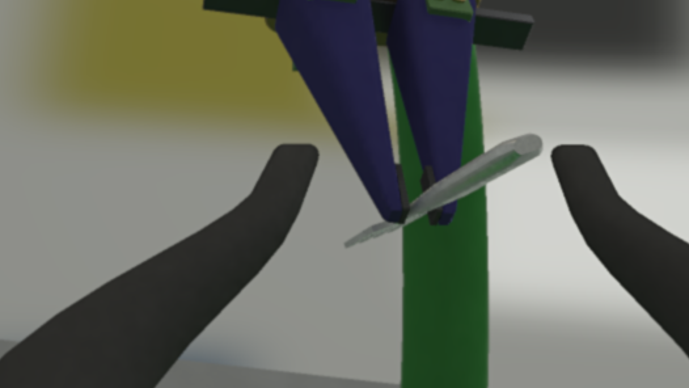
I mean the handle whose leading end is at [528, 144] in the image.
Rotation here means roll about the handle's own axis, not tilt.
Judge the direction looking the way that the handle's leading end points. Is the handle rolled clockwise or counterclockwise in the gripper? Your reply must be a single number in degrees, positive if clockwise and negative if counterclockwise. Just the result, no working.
+21

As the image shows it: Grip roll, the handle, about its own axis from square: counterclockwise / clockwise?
Counterclockwise
